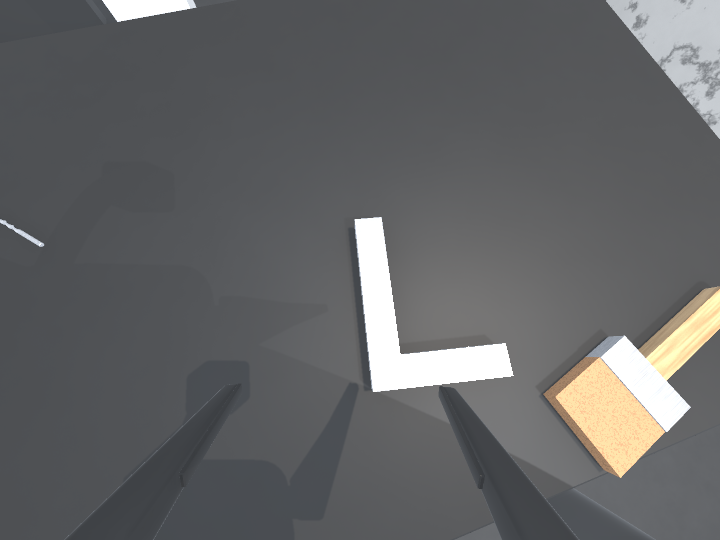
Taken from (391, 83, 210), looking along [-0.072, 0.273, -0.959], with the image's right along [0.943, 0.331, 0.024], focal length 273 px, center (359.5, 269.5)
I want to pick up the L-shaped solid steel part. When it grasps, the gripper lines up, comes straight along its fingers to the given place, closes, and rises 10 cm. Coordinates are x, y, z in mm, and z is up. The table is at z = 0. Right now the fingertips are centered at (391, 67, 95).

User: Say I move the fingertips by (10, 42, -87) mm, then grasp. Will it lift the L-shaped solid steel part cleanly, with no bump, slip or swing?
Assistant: Yes.

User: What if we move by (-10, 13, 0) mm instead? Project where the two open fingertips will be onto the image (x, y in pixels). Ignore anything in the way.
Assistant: (235, 345) and (423, 348)

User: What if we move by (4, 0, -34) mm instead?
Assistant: (275, 382) and (426, 384)
